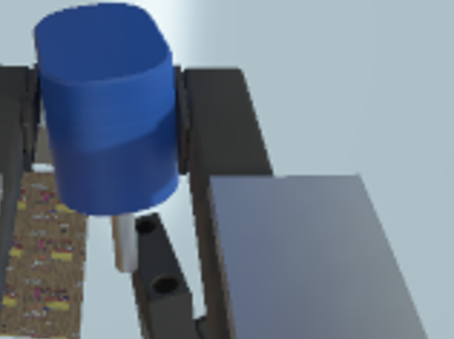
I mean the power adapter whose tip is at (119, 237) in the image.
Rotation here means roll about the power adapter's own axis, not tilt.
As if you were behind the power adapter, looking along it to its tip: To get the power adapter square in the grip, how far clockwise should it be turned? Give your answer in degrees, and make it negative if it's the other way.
9

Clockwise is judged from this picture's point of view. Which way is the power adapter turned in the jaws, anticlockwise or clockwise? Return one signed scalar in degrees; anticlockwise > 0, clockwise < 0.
9

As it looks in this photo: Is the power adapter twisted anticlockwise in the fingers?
Yes
